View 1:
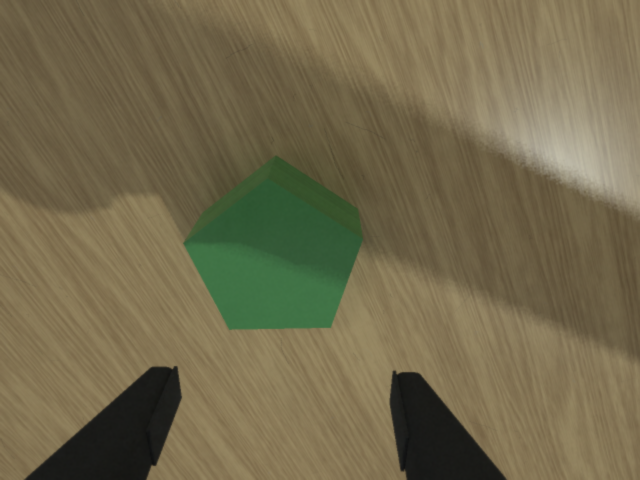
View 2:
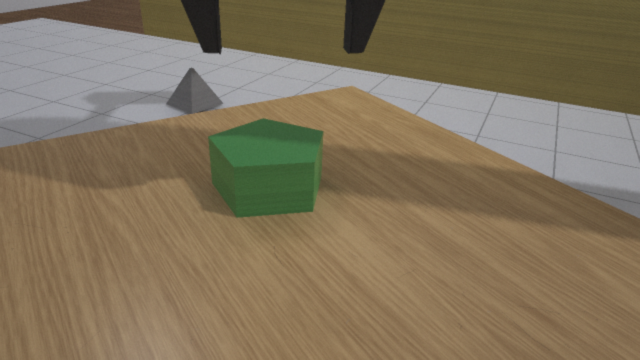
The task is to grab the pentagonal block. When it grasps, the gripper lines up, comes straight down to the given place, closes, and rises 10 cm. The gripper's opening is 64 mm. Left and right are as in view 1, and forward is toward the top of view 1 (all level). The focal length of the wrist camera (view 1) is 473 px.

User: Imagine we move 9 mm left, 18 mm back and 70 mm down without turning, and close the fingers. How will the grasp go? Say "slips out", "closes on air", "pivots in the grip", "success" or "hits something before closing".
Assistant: success

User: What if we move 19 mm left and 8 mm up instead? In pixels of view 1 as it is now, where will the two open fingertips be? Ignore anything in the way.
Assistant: [108, 399] and [329, 404]

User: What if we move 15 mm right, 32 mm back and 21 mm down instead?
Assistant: [247, 407] and [419, 411]

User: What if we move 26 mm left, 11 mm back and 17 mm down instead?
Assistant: [122, 371] and [306, 375]

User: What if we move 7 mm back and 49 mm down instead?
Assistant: [216, 310] and [374, 314]
